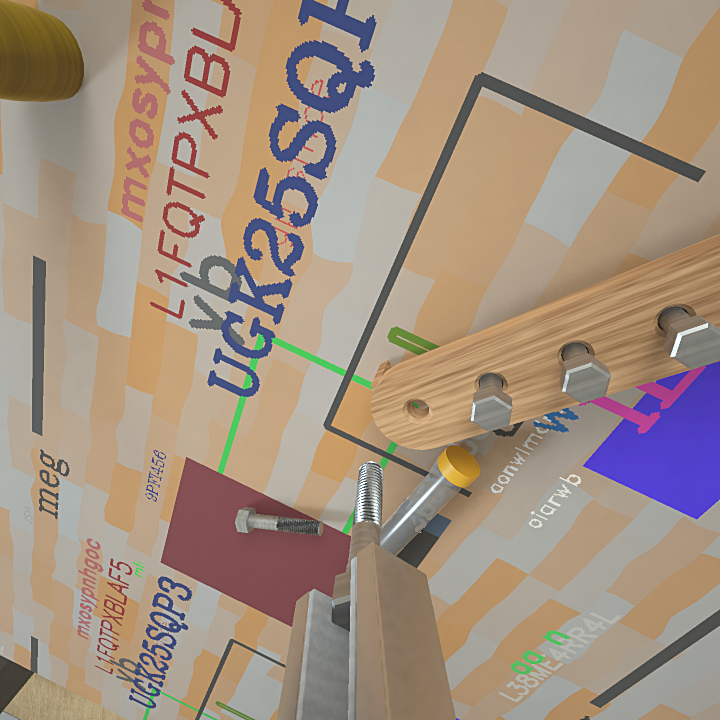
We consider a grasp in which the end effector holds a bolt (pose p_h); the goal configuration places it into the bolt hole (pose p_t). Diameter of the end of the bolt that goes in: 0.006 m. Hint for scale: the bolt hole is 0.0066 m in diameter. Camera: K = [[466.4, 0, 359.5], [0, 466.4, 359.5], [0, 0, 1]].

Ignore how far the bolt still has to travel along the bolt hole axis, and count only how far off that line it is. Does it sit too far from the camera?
No.
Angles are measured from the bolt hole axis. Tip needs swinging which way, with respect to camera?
Toward the camera.
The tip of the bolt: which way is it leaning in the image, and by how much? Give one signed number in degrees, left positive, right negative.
9°
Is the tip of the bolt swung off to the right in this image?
No.
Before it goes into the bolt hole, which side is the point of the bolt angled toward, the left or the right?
It's angled toward the left.
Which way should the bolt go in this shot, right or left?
It should go right.
